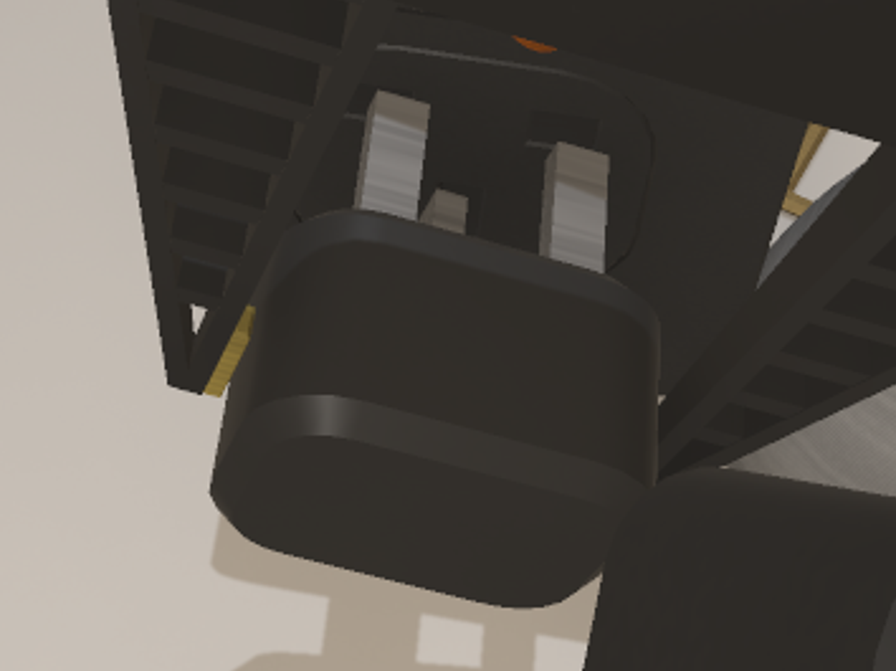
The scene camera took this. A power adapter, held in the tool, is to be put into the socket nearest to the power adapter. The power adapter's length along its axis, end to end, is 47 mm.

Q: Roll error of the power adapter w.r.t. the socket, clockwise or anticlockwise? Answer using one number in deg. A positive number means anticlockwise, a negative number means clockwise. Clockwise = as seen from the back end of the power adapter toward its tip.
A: -15

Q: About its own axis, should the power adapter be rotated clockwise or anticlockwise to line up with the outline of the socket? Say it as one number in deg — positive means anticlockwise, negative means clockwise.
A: 15

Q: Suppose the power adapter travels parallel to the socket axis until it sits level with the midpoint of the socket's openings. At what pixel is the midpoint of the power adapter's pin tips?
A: (464, 161)

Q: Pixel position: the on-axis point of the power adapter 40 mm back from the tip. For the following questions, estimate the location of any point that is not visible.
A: (430, 470)

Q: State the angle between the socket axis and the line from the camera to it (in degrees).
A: 48°

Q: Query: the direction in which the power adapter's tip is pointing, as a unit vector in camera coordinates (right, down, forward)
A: [0.13, -0.77, 0.62]

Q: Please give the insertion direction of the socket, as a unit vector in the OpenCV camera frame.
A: [0.17, -0.71, 0.68]

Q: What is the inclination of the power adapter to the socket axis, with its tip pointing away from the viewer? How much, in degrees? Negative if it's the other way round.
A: -5

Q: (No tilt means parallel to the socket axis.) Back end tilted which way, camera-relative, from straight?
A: Away from the camera.

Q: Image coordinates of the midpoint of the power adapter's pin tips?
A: (462, 174)

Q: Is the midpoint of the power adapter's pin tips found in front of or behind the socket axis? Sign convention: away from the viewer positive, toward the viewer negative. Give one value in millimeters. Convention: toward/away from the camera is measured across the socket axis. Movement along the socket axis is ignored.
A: -1.9

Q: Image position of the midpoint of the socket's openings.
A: (463, 171)

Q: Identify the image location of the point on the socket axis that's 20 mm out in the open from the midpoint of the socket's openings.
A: (441, 300)

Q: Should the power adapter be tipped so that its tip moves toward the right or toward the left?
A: Its tip should move toward the right.

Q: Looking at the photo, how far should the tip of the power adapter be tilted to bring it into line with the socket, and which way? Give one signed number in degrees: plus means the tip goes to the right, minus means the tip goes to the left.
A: 3°

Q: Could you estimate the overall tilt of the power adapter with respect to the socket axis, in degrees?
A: 6°
